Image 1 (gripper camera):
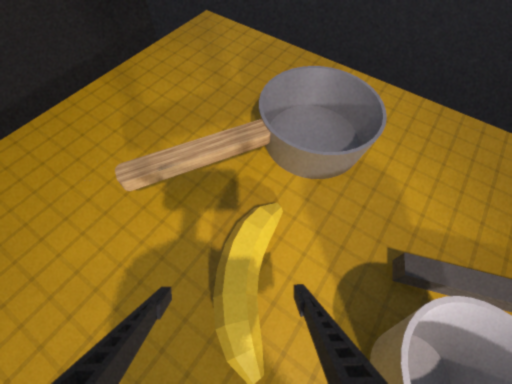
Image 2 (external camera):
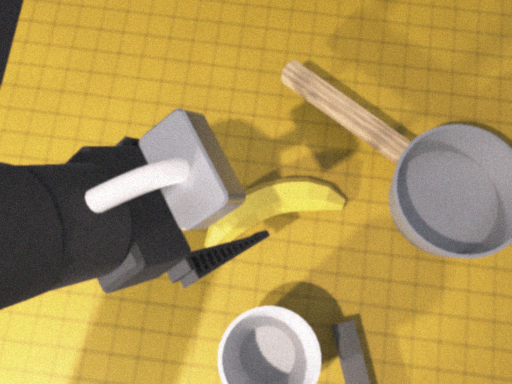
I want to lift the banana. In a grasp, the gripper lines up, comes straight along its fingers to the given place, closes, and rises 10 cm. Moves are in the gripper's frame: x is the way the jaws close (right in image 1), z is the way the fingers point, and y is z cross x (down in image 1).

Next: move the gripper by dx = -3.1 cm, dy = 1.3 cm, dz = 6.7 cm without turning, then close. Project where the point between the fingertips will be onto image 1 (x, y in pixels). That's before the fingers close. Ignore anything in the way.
(201, 271)

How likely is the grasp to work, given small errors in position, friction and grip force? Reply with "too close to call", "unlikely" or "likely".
unlikely
